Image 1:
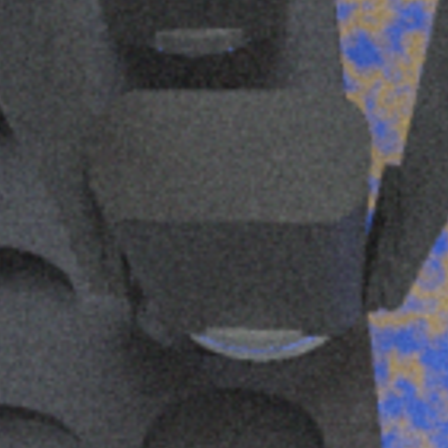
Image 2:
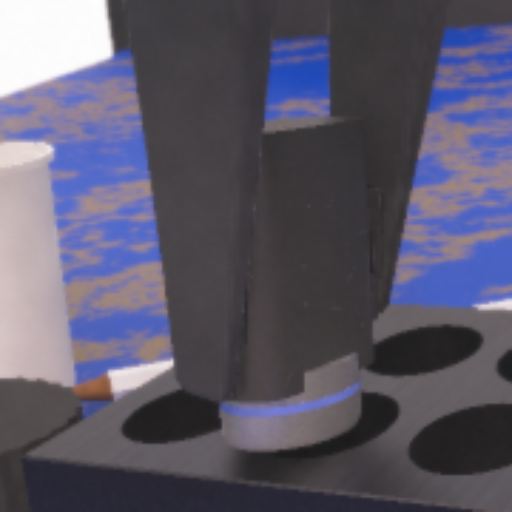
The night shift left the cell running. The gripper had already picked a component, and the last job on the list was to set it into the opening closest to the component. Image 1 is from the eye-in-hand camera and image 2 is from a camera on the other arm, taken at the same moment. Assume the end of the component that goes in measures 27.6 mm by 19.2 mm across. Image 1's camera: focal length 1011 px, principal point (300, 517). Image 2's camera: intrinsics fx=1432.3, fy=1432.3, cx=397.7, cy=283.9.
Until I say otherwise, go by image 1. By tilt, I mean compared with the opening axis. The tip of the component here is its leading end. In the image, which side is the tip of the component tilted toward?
Right
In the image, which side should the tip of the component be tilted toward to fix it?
Left
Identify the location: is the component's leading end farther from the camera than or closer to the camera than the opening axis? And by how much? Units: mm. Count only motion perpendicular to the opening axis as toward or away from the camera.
Closer, 2 mm
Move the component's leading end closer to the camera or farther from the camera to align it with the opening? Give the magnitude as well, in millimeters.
Farther, 2 mm
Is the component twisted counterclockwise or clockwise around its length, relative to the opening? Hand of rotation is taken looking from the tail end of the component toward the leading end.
Clockwise
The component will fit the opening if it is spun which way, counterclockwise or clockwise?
counterclockwise
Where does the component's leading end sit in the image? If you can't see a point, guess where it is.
(260, 306)
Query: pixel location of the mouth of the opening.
(220, 293)
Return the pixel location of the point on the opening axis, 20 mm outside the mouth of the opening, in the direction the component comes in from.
(218, 242)
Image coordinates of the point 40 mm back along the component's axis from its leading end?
(237, 191)
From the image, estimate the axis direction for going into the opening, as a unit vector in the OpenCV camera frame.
[-0.07, 0.16, 0.99]
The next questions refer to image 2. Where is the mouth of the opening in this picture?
(330, 423)
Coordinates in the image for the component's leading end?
(293, 427)
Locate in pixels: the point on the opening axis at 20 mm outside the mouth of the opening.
(318, 307)
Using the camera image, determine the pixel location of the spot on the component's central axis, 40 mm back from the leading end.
(280, 182)
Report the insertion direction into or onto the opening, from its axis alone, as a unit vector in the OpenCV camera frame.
[0.09, 0.96, 0.27]
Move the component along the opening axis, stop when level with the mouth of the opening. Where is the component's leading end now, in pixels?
(294, 436)
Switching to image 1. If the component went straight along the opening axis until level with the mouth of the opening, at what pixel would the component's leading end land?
(260, 309)
